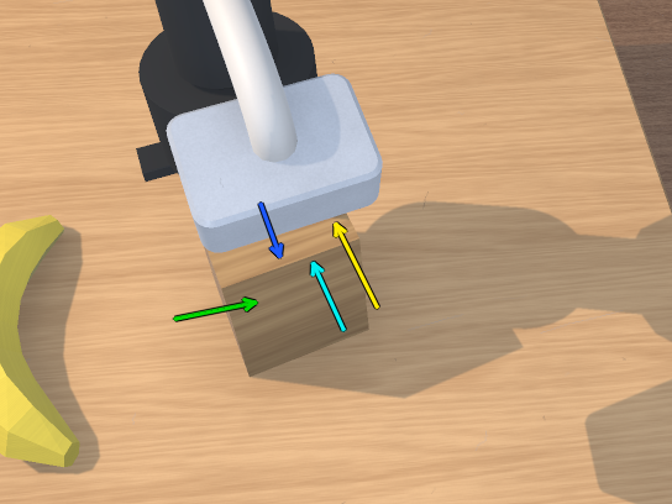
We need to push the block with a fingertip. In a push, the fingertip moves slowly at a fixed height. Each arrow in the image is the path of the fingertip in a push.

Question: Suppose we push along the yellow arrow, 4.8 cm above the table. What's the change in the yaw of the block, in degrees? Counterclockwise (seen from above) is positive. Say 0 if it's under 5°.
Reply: 39
